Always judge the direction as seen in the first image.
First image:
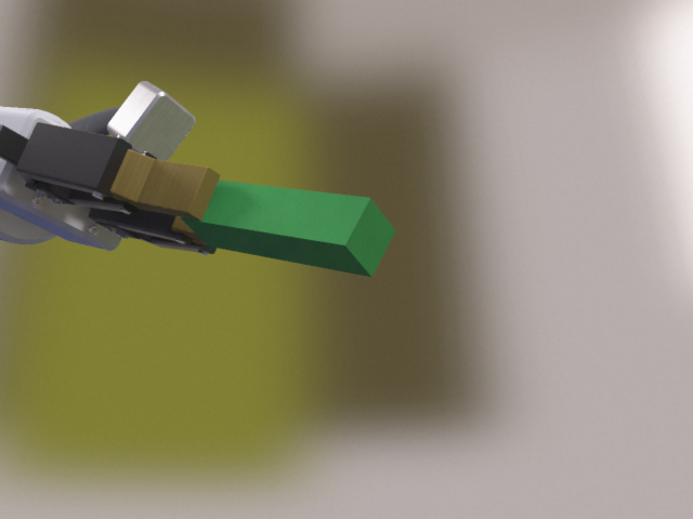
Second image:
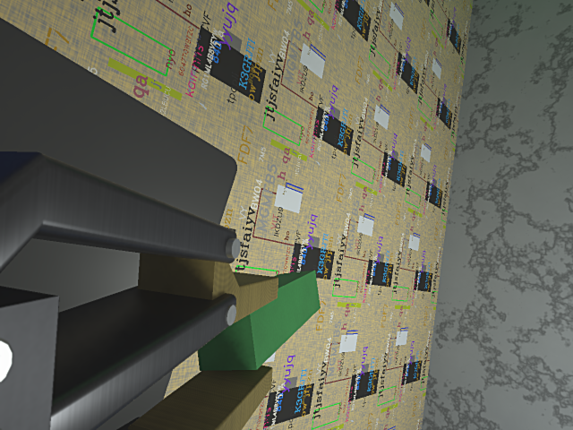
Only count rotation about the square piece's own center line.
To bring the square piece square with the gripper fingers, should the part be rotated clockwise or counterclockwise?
Counterclockwise
